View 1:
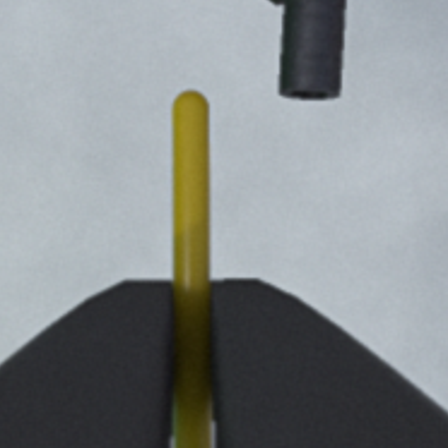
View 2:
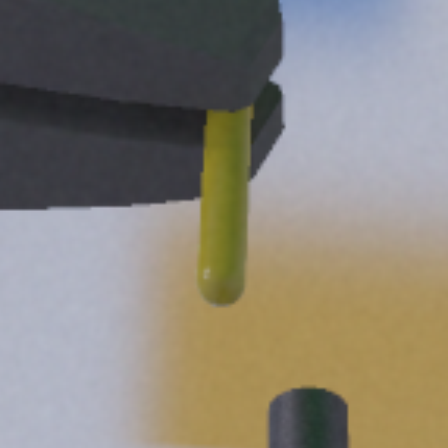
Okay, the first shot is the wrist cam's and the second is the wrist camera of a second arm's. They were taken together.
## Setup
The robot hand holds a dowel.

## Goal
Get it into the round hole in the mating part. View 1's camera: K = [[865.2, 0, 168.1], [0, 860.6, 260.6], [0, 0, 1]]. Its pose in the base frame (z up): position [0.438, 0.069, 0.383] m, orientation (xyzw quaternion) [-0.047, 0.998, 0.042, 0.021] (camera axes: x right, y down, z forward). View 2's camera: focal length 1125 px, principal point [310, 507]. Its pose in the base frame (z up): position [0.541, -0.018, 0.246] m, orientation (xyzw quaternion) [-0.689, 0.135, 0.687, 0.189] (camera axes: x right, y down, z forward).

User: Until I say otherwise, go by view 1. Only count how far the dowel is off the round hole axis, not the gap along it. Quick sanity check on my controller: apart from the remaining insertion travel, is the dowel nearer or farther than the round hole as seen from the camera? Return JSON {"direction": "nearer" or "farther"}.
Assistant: {"direction": "nearer"}

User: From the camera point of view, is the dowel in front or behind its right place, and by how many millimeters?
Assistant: In front, 10.6 mm

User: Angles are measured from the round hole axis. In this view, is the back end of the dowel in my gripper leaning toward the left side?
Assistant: No

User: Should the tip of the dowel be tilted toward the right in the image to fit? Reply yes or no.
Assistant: yes

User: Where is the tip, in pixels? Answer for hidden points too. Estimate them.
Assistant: [190, 90]

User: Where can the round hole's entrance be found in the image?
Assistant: [309, 94]

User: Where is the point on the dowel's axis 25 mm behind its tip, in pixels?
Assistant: [191, 265]

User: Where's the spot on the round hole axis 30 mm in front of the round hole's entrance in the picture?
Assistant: [297, 289]

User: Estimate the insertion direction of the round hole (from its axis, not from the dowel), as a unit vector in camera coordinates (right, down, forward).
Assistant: [0.06, -1.00, 0.00]

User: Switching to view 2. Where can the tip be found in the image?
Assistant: [220, 300]

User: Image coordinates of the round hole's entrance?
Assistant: [308, 409]

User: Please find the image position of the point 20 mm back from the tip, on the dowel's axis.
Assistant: [226, 172]

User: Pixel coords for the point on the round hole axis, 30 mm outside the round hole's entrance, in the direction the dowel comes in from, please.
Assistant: [306, 221]

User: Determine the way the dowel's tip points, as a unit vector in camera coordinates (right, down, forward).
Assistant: [0.01, 0.85, -0.53]

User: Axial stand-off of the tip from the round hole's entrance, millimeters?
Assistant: 2.2 mm

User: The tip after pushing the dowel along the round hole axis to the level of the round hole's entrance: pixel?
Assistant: [219, 317]

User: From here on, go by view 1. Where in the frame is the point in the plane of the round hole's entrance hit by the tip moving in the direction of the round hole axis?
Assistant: [191, 74]
